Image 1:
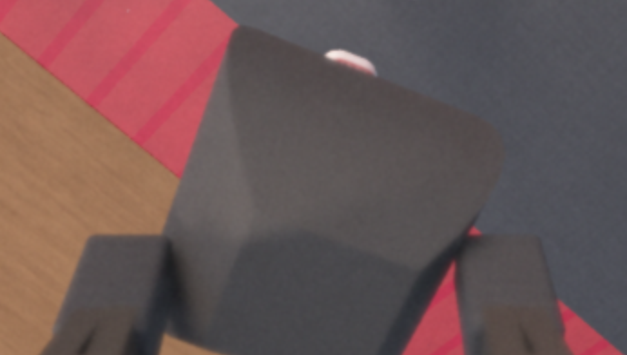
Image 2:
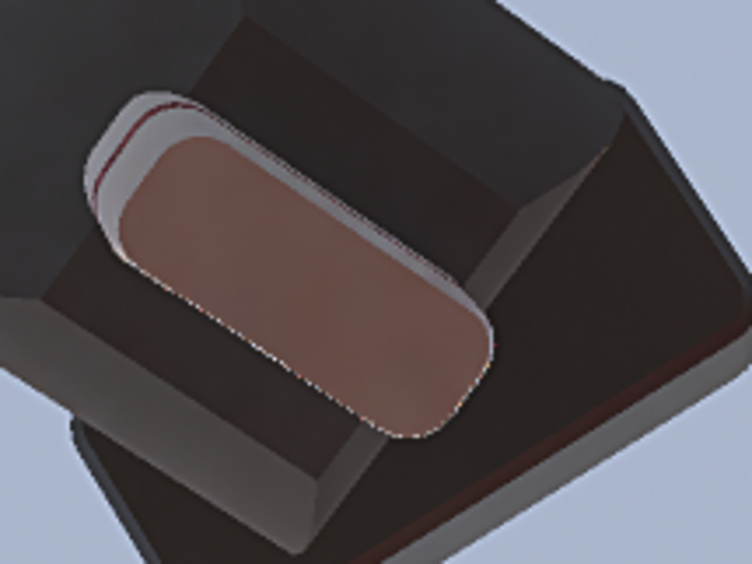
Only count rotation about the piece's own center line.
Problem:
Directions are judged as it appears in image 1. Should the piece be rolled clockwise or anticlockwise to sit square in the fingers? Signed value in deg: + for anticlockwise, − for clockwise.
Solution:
+22
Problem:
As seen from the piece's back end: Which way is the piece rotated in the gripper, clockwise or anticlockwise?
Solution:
clockwise
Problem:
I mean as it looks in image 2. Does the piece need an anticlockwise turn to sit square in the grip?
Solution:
no
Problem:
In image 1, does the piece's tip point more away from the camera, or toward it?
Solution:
away
